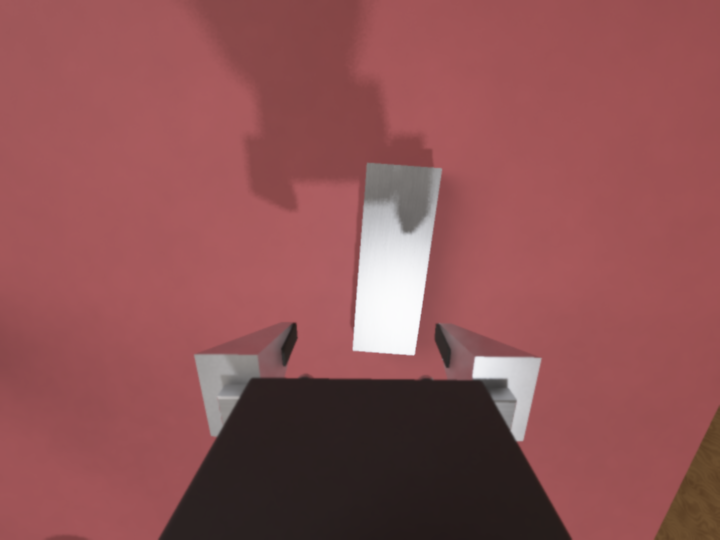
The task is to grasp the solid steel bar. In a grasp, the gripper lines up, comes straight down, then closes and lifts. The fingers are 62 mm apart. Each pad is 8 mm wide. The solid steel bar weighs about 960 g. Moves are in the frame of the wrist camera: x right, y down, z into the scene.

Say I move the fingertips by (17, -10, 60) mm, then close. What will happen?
The fingers miss it, and close on air.
